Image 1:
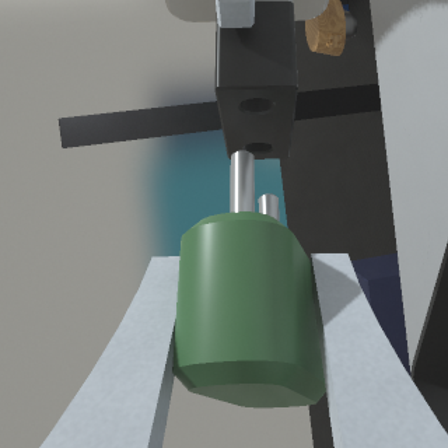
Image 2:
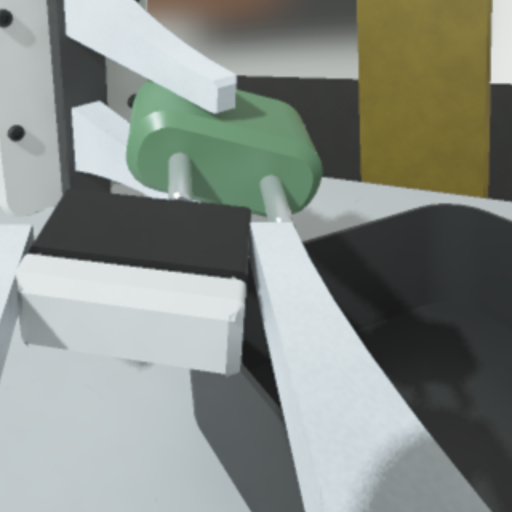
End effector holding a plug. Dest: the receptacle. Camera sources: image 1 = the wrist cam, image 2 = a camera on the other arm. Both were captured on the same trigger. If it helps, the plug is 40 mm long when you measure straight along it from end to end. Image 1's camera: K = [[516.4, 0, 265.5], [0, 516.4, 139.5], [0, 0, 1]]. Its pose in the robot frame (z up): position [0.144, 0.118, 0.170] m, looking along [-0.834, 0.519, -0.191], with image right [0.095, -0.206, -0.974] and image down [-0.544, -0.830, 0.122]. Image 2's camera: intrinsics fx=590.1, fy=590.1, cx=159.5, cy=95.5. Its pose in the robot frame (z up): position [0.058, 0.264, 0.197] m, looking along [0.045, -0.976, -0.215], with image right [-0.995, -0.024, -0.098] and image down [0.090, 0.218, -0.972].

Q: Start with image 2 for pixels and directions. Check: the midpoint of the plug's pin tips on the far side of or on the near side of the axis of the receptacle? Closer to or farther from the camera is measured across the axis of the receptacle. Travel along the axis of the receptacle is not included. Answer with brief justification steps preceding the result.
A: Image 2: leading end at [232, 217], receptacle at [156, 228]
Image 1: leading end at [256, 177], receptacle at [257, 129]
Let g be the gap along the axis, d the offset away from image 2's camera, and s the offset to the right in image 2
s ≈ 12.4 mm
In image 2 it looks 6.1 mm out along the axis: 0.61 g - 0.79 d + 0.08 s = 6.1
In image 1 it looks 9.7 mm out along the axis: 0.92 g - 0.07 d + 0.4 s = 9.7
Solving: g = 5.0 mm, d = -2.6 mm
=> near side

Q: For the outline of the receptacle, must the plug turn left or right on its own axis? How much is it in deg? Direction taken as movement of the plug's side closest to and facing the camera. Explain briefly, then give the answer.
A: Across its leading end, its midline runs from [169, 202] to [294, 231]
Matched to the receptacle, that would run from [166, 216] to [298, 217]
So it's rolled about 15° right
=> left, 15°

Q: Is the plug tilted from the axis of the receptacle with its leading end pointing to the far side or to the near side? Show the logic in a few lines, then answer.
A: Leading end at [232, 217]
30 mm back along its center line: [219, 139]
If it were straight, that would be at [242, 139]
The difference has a component of 3.7 px to the far side
At about 3.98 px/mm, that's 3.7 / 3.98 = 0.9 mm
Its tail end leans asin(0.9 / 30) = 2° that way, so its leading end points to the near side
=> near side

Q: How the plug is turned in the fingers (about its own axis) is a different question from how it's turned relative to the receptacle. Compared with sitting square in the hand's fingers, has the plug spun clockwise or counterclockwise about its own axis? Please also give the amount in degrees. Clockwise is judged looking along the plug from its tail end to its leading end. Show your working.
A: Across its leading end, its midline runs from [169, 202] to [294, 231]
Square in the fingers, that would run from [166, 216] to [298, 217]
So it's rolled about 15° counterclockwise
=> counterclockwise, 15°
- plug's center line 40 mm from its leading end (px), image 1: [259, 395]
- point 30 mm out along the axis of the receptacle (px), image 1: [260, 298]
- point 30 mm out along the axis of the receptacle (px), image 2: [182, 147]
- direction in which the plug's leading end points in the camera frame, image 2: [-0.02, 0.39, -0.92]
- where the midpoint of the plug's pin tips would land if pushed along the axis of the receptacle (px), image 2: [230, 234]
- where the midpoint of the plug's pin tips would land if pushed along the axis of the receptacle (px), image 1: [256, 154]

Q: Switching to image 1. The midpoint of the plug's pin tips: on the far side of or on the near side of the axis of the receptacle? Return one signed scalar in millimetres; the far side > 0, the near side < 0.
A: 12.7
